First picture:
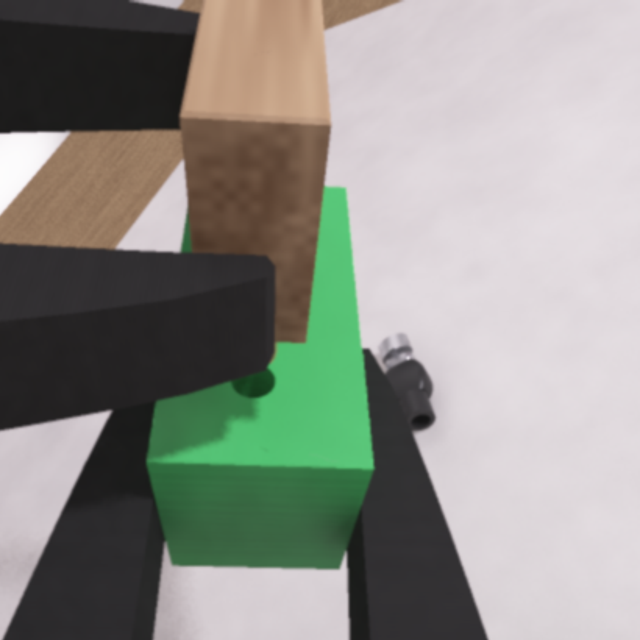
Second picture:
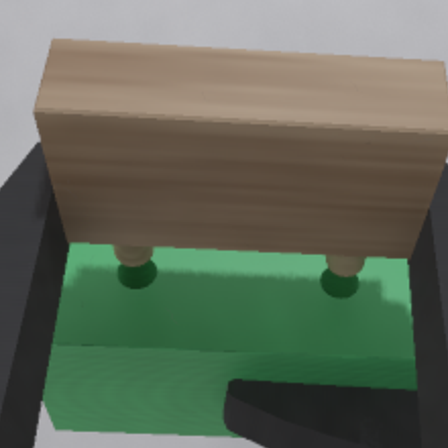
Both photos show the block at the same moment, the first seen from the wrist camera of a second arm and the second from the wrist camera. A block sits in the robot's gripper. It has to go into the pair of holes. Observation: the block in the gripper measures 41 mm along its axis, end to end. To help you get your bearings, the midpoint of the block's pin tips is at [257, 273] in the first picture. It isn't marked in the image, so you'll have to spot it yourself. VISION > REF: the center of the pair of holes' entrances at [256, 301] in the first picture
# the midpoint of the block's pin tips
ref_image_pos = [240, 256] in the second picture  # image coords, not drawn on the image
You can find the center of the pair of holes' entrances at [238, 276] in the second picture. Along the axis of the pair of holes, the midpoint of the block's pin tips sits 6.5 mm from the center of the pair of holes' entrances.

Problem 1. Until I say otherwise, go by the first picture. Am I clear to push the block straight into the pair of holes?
Yes. It's lined up and straight, so slide it straight in.

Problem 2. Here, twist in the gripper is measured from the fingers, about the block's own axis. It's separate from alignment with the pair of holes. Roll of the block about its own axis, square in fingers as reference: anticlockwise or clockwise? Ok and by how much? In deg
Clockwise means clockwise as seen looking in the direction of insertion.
0.0 degrees
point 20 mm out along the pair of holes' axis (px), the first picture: [259, 204]
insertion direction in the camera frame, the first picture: [-0.06, 0.59, 0.81]
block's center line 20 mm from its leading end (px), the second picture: [243, 185]
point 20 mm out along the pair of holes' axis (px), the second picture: [242, 210]
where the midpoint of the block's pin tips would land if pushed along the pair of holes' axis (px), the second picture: [239, 276]
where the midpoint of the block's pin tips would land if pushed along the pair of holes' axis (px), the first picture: [257, 301]

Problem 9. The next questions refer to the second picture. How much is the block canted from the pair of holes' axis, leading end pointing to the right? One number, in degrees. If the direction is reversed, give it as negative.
0.0
